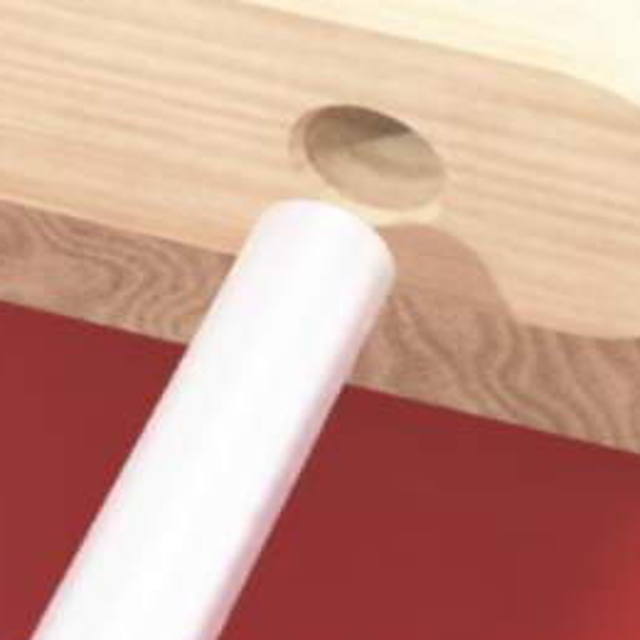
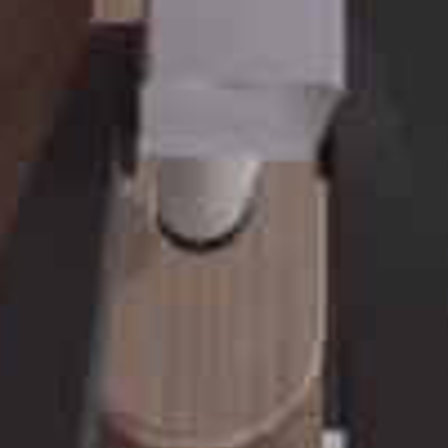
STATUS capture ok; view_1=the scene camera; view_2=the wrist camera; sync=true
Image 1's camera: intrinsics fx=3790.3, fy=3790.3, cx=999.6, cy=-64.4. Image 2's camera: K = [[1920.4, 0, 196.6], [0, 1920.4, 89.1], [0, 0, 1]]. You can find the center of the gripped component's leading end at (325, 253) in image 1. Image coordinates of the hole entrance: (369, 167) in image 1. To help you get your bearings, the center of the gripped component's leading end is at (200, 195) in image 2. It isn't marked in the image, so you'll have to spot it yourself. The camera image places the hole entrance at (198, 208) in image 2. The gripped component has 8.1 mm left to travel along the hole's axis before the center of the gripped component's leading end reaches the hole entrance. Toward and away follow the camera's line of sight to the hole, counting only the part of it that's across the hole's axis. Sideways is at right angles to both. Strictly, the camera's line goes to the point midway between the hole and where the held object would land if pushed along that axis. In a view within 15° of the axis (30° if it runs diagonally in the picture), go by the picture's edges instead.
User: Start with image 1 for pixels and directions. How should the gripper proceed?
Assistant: It's lined up and straight, so guide it straight in.
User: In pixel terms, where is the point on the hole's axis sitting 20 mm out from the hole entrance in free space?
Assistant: (255, 385)
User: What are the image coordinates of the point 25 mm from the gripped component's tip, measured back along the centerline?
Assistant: (174, 543)
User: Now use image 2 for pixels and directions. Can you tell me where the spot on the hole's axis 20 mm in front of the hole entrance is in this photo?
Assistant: (205, 174)
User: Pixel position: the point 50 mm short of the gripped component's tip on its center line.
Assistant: (223, 88)
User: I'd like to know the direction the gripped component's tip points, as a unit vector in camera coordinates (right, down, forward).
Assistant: [-0.04, 0.23, 0.97]
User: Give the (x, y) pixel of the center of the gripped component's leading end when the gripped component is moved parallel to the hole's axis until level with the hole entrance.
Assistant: (197, 208)
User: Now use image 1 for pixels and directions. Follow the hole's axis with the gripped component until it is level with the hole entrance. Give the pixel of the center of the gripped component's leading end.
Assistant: (369, 168)
